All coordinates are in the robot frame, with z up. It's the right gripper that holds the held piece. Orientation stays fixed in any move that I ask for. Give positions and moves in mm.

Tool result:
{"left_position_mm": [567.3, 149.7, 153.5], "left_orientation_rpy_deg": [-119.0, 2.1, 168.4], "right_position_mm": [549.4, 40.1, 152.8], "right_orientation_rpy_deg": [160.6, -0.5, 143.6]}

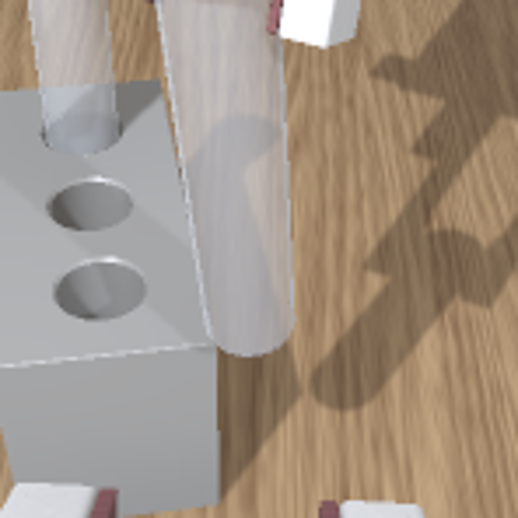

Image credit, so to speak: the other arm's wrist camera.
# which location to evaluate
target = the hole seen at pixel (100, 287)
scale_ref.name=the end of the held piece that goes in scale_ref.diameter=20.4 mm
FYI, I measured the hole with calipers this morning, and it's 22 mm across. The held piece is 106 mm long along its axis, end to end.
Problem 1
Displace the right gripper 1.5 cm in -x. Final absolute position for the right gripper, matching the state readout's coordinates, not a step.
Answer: [534.4, 40.1, 152.8]
